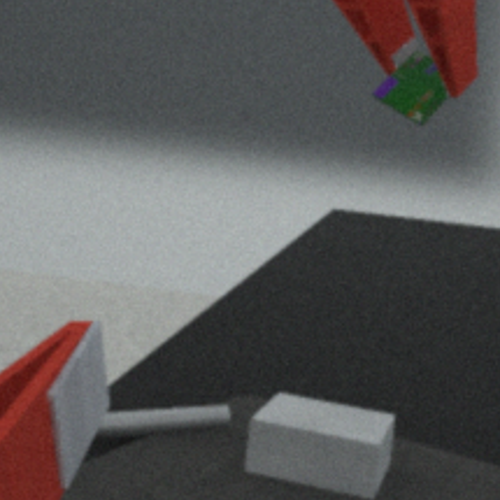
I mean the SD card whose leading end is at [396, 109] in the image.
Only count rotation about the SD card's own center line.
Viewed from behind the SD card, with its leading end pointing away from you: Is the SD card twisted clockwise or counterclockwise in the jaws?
counterclockwise

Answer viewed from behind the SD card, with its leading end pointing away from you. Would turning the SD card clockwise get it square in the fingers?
yes

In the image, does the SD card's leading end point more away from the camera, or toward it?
toward
